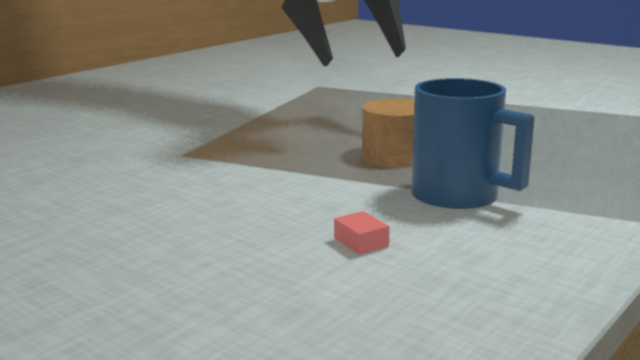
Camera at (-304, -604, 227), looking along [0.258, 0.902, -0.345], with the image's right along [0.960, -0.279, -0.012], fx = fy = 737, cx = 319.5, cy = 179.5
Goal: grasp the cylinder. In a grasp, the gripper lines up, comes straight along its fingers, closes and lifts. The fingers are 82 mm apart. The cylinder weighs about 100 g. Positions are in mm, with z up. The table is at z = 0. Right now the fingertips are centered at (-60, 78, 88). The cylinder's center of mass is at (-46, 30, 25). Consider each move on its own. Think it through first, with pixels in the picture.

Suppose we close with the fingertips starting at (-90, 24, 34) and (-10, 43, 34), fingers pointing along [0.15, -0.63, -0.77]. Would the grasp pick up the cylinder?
Open fingertips: (355, 128) and (425, 116)
Their height above the table: 34 mm
Way in: clear.
The fingers overlap it by 28 mm from their tips.
Width at the pads: 65 mm
Once gripped, the pads press on it head-on.
Weight: about 100 g
Center of mass: (396, 131)
The pads can hold that.
Answer: Yes

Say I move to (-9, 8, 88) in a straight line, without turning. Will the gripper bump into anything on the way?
Path of the gripper's tip: (366, 58) to (444, 68)
Height above the table: 88 mm to 88 mm
Nothing is in the way.
Answer: No.

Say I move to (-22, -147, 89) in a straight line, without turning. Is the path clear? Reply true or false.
Path of the gripper's tip: (366, 58) to (520, 110)
Height above the table: 88 mm to 89 mm
Nothing is in the way.
Answer: true

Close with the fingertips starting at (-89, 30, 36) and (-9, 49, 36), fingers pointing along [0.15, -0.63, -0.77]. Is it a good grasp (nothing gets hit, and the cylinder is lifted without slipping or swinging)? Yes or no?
Open fingertips: (354, 124) and (424, 112)
Their height above the table: 36 mm
Way in: clear.
The fingers overlap it by 25 mm from their tips.
Width at the pads: 64 mm
Once gripped, the pads press on it about 5° from head-on.
Weight: about 100 g
Center of mass: (396, 131)
The pads can hold that.
Answer: Yes

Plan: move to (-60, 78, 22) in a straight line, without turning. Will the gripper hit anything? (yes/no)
Path of the gripper's tip: (366, 58) to (365, 123)
Height above the table: 88 mm to 22 mm
Nothing is in the way.
Answer: no

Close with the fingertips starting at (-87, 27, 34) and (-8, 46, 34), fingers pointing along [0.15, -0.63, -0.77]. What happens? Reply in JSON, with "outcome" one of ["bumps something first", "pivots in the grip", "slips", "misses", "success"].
Open fingertips: (356, 127) and (426, 115)
Their height above the table: 34 mm
Way in: clear.
The fingers overlap it by 28 mm from their tips.
Width at the pads: 65 mm
Once gripped, the pads press on it about 5° from head-on.
Weight: about 100 g
Center of mass: (396, 131)
The pads can hold that.
Answer: {"outcome": "success"}
